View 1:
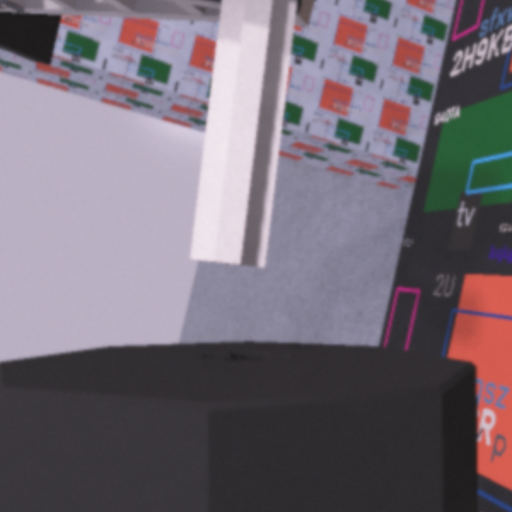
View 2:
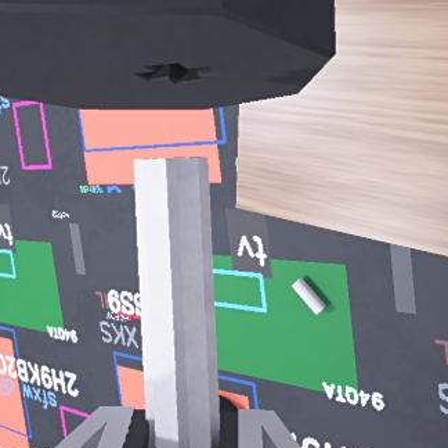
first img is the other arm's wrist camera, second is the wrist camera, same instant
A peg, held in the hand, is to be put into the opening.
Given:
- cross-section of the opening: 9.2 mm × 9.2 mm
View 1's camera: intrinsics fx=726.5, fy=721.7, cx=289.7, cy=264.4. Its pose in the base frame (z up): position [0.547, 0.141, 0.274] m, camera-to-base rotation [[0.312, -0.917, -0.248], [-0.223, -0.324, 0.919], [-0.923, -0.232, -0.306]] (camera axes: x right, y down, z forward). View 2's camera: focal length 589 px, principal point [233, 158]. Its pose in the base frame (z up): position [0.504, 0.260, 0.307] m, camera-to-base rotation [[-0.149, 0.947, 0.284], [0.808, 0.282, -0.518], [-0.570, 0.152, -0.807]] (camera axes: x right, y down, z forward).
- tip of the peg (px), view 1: [227, 263]
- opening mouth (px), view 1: [246, 355]
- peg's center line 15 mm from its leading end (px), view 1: [243, 132]
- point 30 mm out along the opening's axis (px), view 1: [246, 92]
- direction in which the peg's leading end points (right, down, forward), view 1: [-0.12, 0.99, -0.02]
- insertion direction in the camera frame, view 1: [0.00, 1.00, -0.02]
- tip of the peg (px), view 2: [170, 158]
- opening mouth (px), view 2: [177, 74]
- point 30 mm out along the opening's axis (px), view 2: [177, 325]
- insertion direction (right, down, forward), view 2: [-0.01, -0.99, 0.10]
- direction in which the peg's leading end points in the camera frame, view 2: [-0.04, -1.00, -0.02]
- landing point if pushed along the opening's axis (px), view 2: [170, 70]
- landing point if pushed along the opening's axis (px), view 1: [227, 355]
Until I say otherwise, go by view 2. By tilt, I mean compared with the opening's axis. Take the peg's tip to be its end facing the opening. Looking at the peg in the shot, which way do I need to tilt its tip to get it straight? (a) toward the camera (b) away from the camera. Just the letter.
b
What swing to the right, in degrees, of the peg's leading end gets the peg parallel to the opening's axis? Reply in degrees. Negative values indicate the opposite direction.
3
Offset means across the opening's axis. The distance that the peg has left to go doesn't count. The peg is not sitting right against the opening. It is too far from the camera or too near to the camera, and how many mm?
Too near to the camera, by 2.0 mm.
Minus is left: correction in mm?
0.7 mm
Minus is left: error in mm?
-0.7 mm
